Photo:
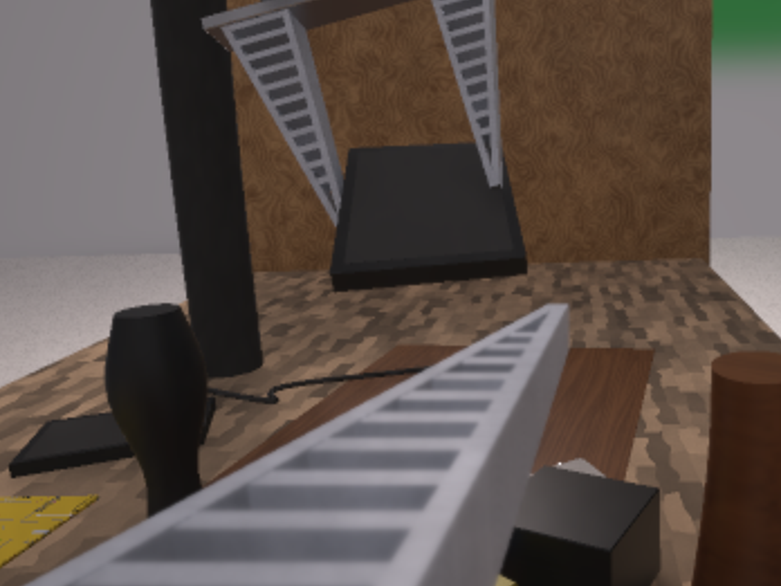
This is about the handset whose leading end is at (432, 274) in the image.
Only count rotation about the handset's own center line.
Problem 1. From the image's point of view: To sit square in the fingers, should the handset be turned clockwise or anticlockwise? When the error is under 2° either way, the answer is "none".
Anticlockwise
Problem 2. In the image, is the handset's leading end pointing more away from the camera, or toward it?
Toward
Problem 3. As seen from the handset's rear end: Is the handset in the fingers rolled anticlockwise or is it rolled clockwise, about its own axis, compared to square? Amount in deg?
Anticlockwise, 16°
